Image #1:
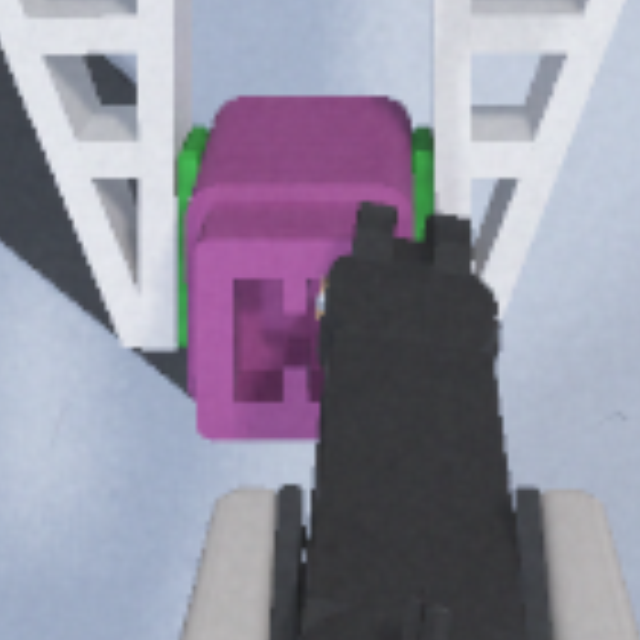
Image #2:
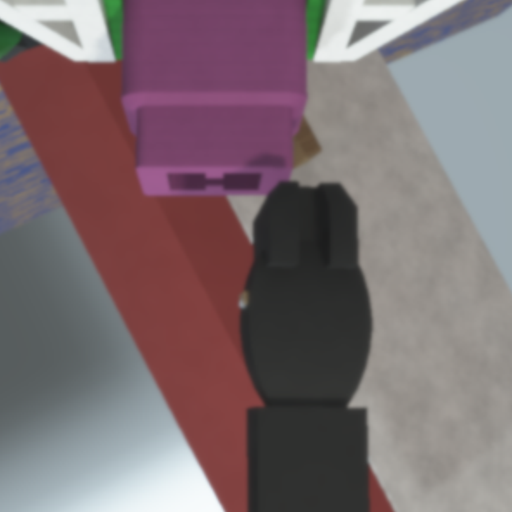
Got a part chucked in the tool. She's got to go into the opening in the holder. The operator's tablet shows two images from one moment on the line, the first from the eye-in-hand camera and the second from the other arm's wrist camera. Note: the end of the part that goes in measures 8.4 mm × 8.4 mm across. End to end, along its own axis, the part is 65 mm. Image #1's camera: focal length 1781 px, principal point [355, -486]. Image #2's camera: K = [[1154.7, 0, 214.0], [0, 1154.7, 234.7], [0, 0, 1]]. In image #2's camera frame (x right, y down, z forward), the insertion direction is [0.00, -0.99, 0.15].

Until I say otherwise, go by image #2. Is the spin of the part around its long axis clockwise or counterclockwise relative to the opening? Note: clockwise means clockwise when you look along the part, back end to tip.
Clockwise
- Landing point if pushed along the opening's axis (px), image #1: [406, 240]
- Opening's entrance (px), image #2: [214, 182]

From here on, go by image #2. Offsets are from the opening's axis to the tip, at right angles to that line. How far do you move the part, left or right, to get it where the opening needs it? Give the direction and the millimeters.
9 mm left

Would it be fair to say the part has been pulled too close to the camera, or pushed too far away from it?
pulled

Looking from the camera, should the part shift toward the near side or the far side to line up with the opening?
Far side
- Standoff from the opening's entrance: 2 mm
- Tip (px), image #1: [406, 252]
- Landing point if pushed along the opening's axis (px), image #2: [303, 166]
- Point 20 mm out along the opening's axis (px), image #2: [214, 375]
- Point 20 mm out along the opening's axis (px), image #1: [277, 482]
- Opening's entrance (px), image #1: [295, 340]
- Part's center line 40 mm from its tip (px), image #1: [409, 538]
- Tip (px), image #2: [303, 188]

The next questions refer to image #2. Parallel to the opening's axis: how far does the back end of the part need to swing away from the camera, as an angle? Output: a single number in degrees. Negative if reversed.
2
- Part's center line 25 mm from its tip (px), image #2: [307, 450]
